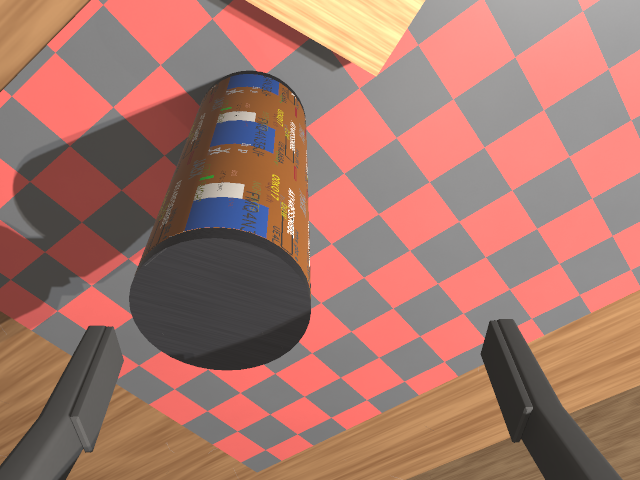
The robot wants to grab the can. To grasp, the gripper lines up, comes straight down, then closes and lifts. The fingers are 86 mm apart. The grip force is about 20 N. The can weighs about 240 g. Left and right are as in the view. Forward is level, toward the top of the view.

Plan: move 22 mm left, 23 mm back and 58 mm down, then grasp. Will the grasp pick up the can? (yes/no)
yes

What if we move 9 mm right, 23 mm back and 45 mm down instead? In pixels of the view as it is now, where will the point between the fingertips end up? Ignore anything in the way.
(331, 288)

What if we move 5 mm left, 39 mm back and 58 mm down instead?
(291, 297)

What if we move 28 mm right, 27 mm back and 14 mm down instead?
(403, 367)

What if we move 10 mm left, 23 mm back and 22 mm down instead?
(269, 339)
